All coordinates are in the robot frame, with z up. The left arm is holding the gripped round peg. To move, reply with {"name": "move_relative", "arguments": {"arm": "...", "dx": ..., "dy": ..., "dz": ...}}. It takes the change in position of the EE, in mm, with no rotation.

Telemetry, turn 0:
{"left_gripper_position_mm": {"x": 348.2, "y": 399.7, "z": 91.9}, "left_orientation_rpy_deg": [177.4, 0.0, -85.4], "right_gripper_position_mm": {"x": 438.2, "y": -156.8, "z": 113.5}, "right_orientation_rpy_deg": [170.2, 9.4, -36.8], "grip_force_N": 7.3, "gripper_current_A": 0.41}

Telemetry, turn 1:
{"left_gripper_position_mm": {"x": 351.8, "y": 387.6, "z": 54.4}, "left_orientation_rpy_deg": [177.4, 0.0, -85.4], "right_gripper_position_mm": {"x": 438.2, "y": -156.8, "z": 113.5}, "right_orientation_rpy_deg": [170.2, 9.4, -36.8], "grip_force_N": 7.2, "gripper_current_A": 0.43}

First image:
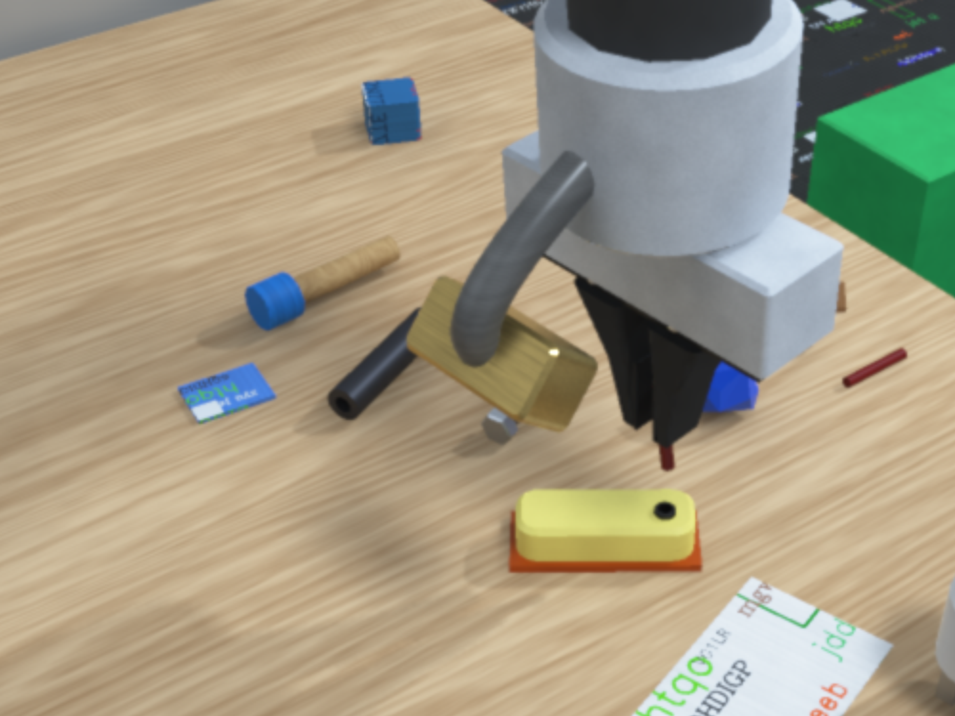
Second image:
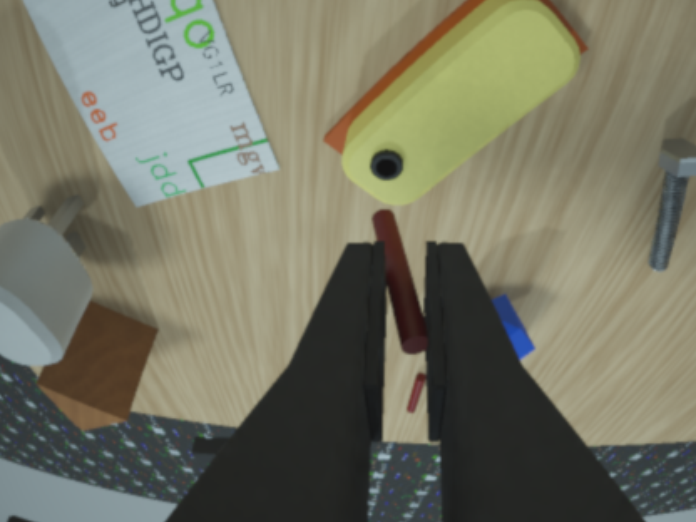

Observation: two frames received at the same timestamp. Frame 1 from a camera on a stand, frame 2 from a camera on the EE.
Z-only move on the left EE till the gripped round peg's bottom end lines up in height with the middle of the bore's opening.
{"name": "move_relative", "arguments": {"arm": "left", "dx": 0.0, "dy": 0.0, "dz": -19.1}}
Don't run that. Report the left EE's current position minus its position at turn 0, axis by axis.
{"x": 3.6, "y": -12.1, "z": -37.5}
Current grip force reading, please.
7.2 N
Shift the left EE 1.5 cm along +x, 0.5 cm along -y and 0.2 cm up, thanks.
{"name": "move_relative", "arguments": {"arm": "left", "dx": 15.0, "dy": -5.0, "dz": 2.0}}
